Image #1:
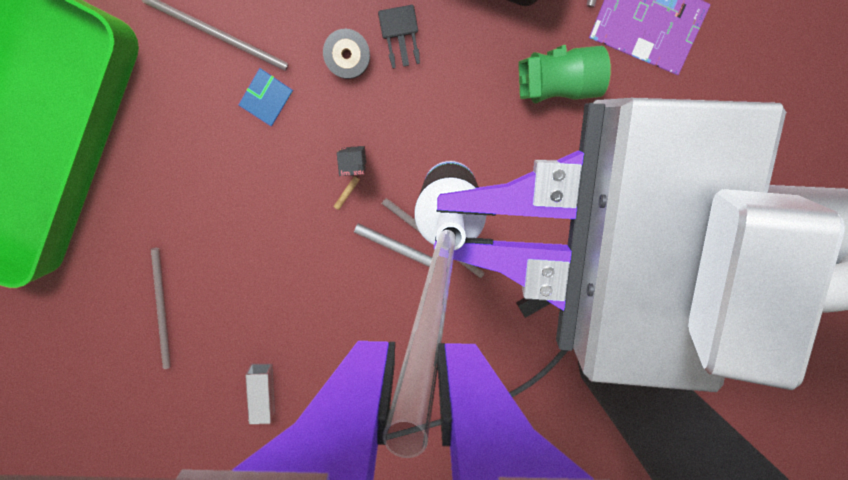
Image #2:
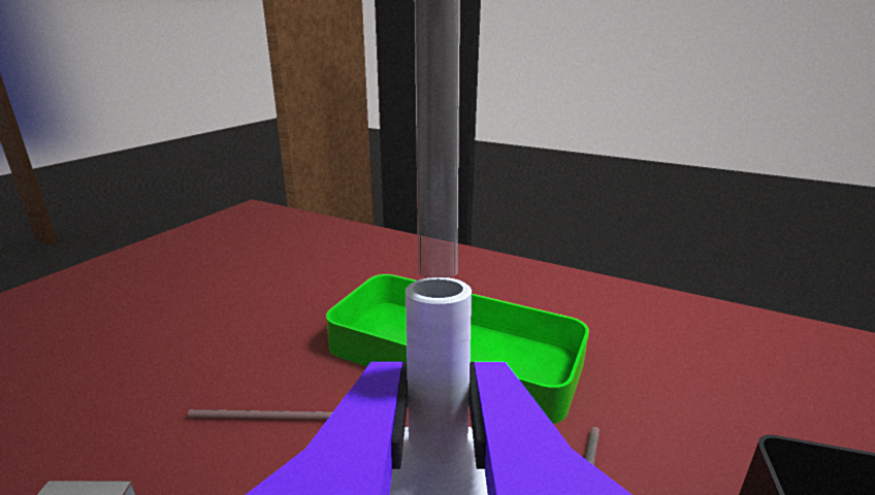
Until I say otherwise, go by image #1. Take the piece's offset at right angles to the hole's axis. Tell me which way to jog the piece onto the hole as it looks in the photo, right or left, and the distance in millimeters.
Right, 1.5 millimeters
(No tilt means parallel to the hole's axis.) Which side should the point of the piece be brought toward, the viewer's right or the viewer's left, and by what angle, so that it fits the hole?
The viewer's left, 2.9°
